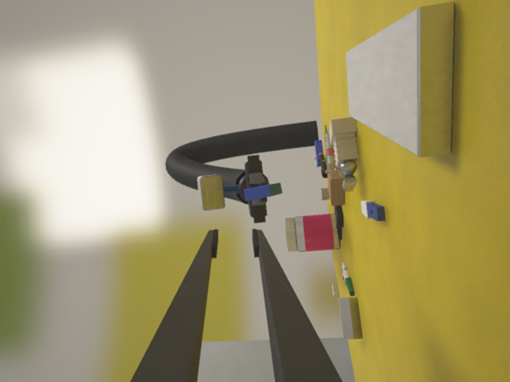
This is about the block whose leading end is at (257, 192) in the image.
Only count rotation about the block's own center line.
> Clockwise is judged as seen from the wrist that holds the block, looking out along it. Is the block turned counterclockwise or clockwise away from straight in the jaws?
Clockwise
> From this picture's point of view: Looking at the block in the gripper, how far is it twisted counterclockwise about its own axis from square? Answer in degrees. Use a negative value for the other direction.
6
